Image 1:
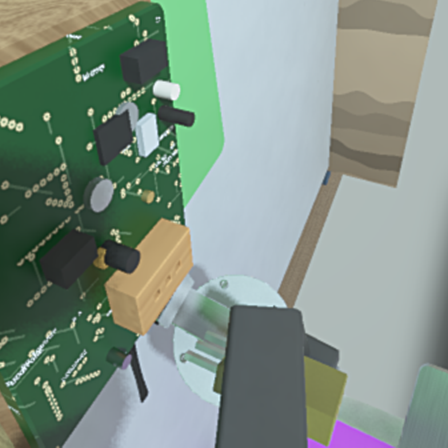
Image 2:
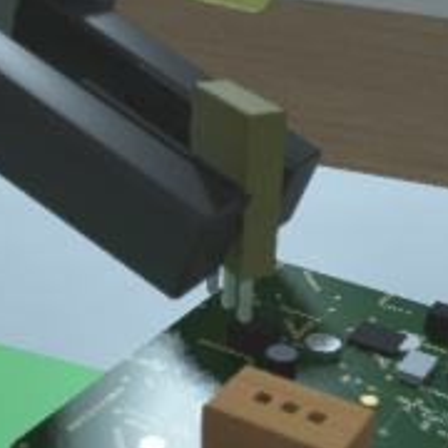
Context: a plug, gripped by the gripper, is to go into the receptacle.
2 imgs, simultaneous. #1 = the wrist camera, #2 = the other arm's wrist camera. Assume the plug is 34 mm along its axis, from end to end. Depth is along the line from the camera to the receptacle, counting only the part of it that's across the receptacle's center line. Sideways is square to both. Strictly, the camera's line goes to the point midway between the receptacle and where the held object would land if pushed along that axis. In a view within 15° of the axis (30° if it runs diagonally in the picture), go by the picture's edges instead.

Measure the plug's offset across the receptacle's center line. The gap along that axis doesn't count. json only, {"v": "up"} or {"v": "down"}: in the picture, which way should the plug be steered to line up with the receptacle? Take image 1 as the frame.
{"v": "up"}

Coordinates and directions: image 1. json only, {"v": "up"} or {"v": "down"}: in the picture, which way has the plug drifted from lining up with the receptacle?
{"v": "down"}

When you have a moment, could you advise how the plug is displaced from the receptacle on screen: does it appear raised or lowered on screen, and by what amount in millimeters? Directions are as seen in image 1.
Lowered, 11.0 mm

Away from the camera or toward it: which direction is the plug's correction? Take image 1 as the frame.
Away from the camera.

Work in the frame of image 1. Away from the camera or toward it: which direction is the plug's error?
Toward the camera.
